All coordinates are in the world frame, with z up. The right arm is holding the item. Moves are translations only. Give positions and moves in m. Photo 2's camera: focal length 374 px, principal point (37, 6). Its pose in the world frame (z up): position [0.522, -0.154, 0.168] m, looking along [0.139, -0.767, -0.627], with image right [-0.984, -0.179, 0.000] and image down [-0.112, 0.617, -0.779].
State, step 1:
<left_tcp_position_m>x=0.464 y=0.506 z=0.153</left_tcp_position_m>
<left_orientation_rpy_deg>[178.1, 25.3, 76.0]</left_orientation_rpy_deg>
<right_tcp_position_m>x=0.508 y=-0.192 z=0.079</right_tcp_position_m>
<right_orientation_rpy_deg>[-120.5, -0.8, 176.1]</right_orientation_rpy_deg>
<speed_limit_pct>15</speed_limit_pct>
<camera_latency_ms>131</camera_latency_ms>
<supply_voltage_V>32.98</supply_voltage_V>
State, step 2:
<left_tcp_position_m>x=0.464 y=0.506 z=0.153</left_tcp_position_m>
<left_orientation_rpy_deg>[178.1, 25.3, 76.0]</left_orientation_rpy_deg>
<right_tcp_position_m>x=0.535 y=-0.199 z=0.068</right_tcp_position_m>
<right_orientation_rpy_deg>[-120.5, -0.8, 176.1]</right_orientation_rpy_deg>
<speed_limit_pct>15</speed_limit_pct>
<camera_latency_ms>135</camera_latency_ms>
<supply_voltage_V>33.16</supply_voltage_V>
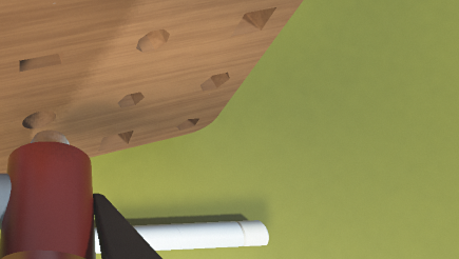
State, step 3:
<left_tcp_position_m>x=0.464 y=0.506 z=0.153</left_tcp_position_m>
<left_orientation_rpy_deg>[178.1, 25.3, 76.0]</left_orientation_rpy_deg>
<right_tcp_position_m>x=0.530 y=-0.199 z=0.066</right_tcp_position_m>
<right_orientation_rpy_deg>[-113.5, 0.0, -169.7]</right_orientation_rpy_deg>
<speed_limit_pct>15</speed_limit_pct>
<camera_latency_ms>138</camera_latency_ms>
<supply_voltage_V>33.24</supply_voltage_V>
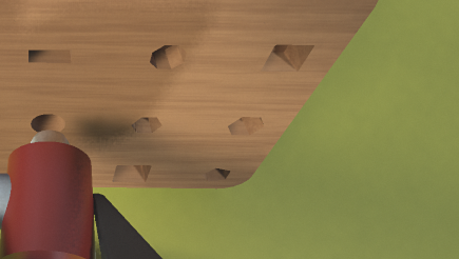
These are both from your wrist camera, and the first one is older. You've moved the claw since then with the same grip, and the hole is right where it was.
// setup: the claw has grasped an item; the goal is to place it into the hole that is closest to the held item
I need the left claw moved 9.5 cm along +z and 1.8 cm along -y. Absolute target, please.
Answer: x=0.464 y=0.488 z=0.248
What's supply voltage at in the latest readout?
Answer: 33.24 V
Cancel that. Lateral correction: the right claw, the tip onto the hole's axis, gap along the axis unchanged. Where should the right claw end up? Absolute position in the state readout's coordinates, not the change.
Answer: x=0.530 y=-0.199 z=0.056
